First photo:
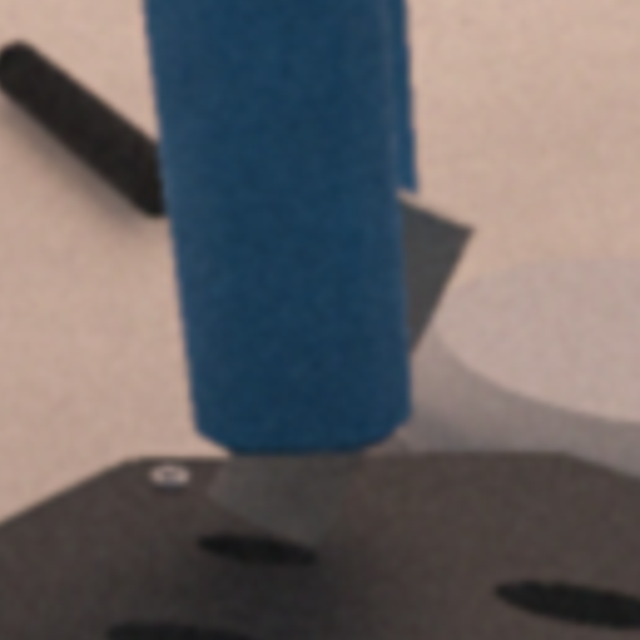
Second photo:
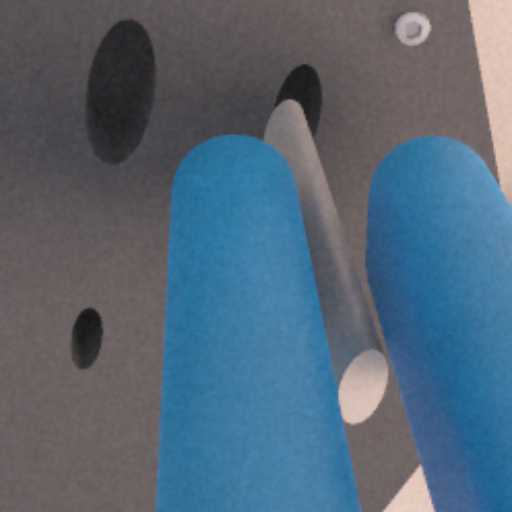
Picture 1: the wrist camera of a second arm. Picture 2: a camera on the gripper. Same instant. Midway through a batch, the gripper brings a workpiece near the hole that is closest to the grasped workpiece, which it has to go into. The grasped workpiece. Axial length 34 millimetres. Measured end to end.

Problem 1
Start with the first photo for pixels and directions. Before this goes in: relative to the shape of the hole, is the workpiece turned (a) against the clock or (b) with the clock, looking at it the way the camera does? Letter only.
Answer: a
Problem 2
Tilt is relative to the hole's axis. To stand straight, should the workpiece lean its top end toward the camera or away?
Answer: toward
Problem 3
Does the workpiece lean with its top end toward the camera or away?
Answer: away
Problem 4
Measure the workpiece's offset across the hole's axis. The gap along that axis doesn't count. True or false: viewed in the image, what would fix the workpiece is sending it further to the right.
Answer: False
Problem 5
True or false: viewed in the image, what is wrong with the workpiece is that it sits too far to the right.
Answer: True
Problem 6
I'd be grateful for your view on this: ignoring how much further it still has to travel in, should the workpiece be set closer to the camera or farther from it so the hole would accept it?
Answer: farther
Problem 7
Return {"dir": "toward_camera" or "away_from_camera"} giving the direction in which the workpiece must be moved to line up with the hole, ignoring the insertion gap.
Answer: {"dir": "away_from_camera"}
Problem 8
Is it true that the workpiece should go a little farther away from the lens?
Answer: Yes
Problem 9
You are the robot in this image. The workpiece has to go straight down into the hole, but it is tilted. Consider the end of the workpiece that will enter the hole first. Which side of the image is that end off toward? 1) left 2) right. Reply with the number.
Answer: 1
